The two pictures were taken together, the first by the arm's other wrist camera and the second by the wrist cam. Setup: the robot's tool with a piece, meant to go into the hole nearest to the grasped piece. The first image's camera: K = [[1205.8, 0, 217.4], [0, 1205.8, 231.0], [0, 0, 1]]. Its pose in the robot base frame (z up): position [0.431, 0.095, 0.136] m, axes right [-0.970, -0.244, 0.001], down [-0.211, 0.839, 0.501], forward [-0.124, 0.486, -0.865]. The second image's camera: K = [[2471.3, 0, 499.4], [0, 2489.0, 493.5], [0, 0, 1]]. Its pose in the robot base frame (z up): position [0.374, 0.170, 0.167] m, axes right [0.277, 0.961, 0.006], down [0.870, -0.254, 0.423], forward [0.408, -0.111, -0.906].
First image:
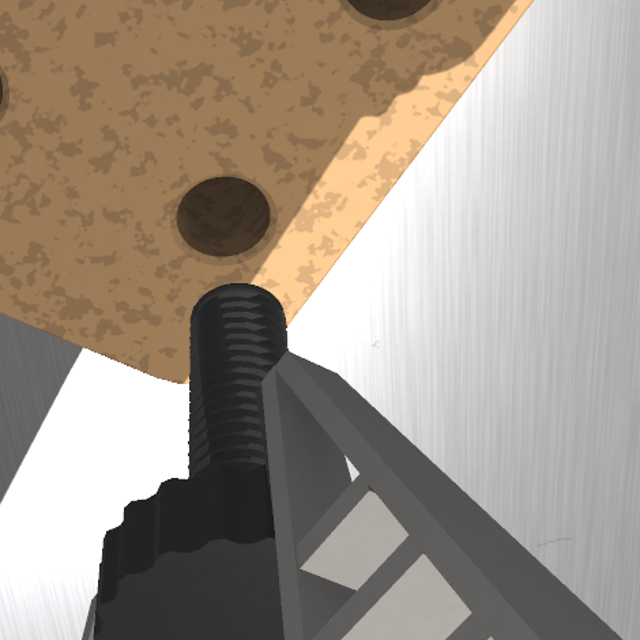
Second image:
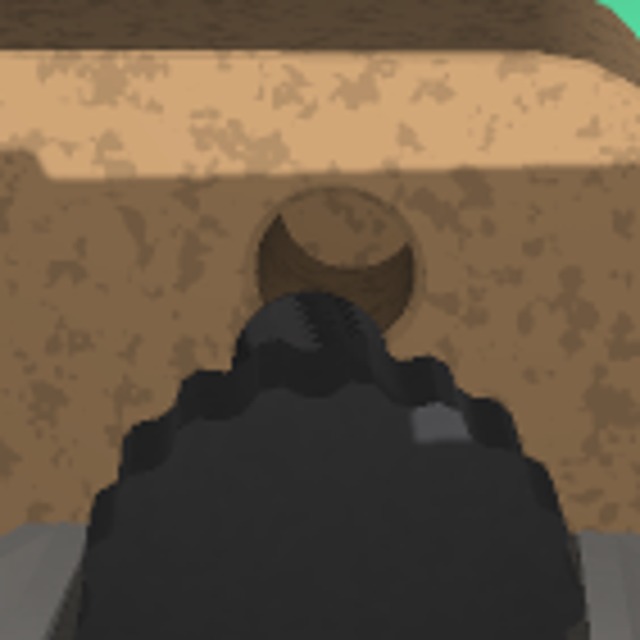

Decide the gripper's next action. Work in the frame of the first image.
Tilt the piece's rear end 4° to the right and 4° toward the viewer, pivoting on its tip. Then push it straight in.
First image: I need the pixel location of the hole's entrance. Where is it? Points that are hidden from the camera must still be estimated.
[223, 221]
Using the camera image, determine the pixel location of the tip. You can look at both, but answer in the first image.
[238, 317]
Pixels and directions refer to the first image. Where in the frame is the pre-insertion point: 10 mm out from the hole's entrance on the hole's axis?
[232, 281]
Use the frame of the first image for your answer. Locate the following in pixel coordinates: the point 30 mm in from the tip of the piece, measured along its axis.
[247, 629]
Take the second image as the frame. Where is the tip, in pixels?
[310, 364]
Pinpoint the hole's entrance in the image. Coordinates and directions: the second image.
[334, 275]
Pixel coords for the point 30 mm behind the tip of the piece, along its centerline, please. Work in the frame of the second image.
[331, 616]
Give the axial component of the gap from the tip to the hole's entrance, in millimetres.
16 mm
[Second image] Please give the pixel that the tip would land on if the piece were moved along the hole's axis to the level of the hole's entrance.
[328, 277]
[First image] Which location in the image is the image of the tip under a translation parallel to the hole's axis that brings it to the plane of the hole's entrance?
[224, 217]
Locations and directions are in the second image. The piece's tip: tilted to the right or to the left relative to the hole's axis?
Left
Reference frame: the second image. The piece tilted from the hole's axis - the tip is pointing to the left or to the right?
Left
